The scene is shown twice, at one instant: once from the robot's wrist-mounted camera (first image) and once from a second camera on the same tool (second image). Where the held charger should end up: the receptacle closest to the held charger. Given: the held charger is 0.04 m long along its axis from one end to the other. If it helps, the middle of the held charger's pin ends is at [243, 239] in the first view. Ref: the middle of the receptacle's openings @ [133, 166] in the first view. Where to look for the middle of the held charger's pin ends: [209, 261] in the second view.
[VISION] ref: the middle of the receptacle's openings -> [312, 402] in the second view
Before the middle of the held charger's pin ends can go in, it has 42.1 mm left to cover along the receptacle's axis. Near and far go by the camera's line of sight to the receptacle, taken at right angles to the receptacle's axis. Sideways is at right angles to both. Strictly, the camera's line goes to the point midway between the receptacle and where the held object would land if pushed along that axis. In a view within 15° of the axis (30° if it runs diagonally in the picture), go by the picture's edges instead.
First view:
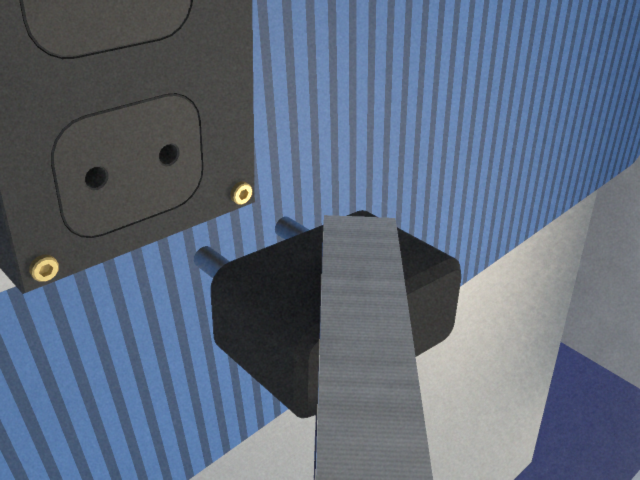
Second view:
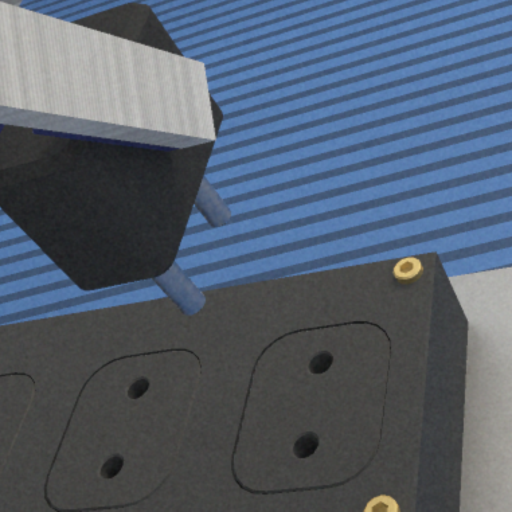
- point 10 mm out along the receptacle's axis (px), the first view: [156, 182]
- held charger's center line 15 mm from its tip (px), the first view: [290, 272]
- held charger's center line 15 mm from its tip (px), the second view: [160, 201]
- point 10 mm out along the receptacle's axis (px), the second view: [292, 372]
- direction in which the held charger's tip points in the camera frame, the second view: [0.39, 0.66, 0.64]
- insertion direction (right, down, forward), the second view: [0.34, 0.70, 0.63]
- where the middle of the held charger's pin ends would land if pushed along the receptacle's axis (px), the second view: [306, 402]
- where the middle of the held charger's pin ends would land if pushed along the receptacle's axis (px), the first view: [133, 161]
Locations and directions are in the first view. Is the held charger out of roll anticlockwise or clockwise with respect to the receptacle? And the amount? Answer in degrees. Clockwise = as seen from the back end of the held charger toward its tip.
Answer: 1 degree clockwise
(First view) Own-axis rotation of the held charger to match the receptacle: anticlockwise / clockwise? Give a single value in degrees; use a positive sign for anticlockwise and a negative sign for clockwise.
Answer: 1
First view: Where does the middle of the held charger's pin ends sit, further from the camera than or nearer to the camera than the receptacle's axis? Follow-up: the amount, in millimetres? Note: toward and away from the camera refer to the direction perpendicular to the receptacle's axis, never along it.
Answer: 0.9 mm nearer
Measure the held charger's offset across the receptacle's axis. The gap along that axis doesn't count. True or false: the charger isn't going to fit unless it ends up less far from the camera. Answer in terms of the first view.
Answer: False
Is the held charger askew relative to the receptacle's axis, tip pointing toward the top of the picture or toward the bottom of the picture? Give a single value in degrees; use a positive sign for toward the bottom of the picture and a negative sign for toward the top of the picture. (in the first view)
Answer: 1
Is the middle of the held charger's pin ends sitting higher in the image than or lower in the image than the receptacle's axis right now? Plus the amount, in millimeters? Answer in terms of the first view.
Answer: 0.8 mm higher
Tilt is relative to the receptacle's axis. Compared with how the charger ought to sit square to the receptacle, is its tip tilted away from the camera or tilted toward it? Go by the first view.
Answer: Away from the camera
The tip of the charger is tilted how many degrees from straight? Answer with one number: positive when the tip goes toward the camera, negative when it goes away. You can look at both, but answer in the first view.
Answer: -4°
